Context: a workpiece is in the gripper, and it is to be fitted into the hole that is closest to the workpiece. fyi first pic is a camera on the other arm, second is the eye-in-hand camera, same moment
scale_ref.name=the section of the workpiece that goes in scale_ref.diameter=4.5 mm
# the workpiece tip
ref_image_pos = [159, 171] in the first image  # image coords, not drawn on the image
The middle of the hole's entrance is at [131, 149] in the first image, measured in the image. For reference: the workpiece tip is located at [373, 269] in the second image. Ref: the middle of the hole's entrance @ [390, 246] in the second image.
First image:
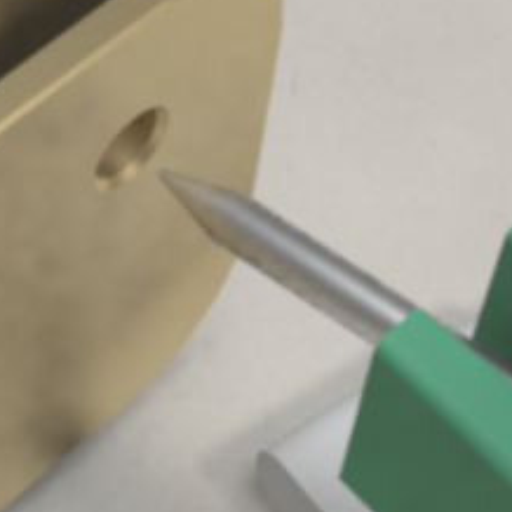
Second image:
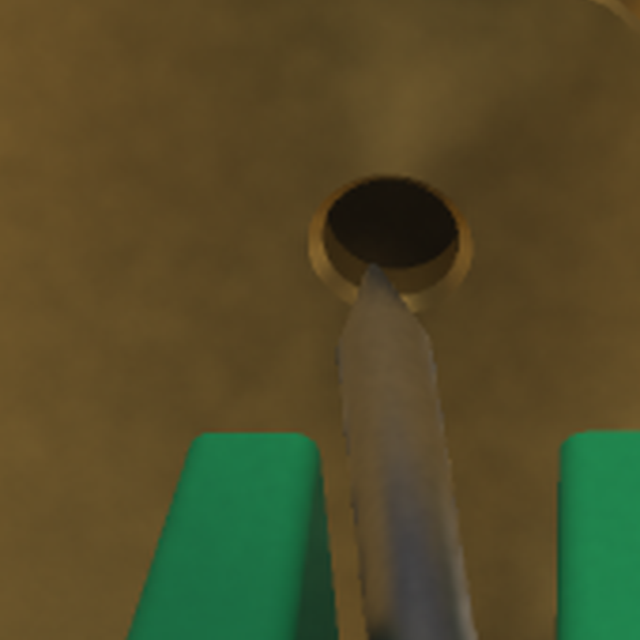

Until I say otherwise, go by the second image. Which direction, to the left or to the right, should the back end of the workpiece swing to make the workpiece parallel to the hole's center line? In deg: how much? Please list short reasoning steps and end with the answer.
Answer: Leading end at [373, 269]
20 mm back along its center line: [407, 533]
If it were straight, that would be at [343, 534]
The difference has a component of 64.2 px to the right
At about 22.88 px/mm, that's 64.2 / 22.88 = 2.8 mm
Its back end leans asin(2.8 / 20) = 8° that way, so its leading end points to the left
So: Left, 8°

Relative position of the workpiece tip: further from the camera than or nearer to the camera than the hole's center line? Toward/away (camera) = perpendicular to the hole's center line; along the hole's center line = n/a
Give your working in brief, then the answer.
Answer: The second image: leading end at [373, 269], hole at [390, 246]
The first image: leading end at [159, 171], hole at [131, 149]
Let g be the gap along the axis, d the offset away from the second image's camera, and s the offset to the right in the second image
s ≈ -0.7 mm
In the second image it looks 1.2 mm out along the axis: 0.56 g + 0.83 d = 1.2
In the first image it looks 2.8 mm out along the axis: 0.93 g + 0.29 d + 0.24 s = 2.8
Solving: g = 3.5 mm, d = -0.9 mm
So: Nearer
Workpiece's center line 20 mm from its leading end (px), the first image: [371, 309]
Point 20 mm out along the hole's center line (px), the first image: [317, 305]
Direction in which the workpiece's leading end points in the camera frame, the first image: [-0.79, -0.52, 0.33]
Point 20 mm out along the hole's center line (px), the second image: [363, 499]
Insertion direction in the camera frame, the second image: [0.04, -0.72, 0.69]
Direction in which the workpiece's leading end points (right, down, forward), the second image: [-0.10, -0.72, 0.69]
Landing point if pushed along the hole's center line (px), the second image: [378, 230]
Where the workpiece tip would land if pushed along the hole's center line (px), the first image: [127, 145]

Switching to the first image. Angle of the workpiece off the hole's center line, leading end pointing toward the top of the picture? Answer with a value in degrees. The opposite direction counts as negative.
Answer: -7

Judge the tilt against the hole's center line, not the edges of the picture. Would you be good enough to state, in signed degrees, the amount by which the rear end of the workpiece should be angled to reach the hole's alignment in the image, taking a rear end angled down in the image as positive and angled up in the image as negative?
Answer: +7°
